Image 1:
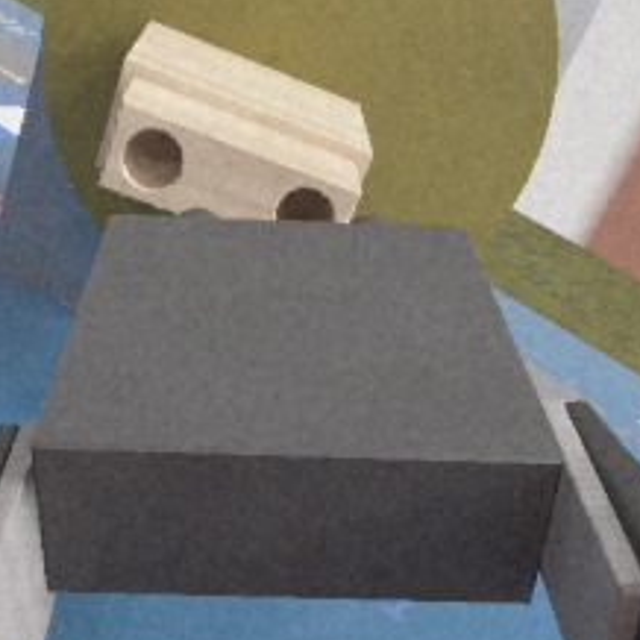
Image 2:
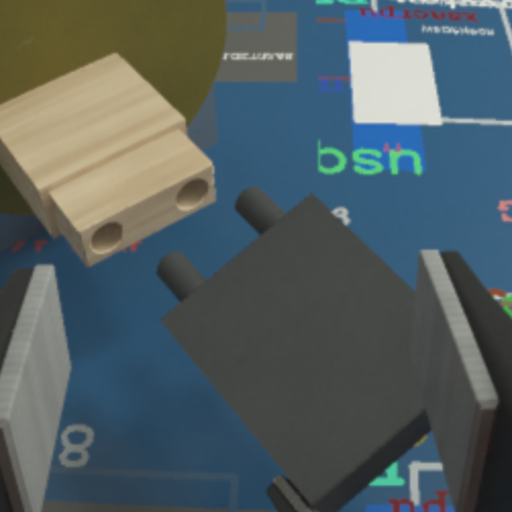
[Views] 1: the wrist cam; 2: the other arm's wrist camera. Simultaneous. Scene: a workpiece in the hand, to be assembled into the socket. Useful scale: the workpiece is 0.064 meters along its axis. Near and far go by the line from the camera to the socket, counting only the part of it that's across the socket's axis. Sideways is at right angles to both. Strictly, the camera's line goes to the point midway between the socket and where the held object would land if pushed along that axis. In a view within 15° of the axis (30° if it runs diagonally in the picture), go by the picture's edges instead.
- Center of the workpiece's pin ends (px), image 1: (283, 236)
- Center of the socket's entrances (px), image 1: (229, 189)
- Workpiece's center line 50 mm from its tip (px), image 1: (291, 437)
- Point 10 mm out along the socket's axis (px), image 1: (226, 211)
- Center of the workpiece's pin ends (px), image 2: (208, 230)
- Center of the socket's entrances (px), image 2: (150, 215)
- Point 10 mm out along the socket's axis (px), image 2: (173, 242)
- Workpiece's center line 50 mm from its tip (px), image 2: (355, 390)
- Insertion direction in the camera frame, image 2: [-0.55, -0.65, 0.52]
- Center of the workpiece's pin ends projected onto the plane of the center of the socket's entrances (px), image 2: (180, 200)
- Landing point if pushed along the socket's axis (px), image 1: (283, 209)
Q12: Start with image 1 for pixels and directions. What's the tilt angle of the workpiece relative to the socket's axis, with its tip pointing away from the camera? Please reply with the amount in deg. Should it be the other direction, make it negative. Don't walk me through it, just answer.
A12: -2
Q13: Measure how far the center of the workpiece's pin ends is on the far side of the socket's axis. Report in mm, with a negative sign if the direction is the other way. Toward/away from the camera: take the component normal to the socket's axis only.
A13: 2.2
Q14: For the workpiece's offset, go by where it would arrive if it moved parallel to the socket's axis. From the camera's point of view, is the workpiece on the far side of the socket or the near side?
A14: The far side
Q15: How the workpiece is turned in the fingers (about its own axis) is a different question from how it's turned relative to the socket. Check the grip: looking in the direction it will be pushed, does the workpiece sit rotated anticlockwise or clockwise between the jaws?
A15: It sits rotated clockwise between the jaws.
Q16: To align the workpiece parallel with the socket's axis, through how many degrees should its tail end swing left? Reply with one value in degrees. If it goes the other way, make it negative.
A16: 1
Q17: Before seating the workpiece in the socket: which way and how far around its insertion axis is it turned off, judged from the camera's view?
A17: counterclockwise 18°
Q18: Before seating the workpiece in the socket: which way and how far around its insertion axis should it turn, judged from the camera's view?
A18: clockwise 18°
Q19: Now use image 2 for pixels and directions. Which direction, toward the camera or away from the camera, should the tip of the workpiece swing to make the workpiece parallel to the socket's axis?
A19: Away
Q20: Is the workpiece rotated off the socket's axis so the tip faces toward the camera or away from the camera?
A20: Toward
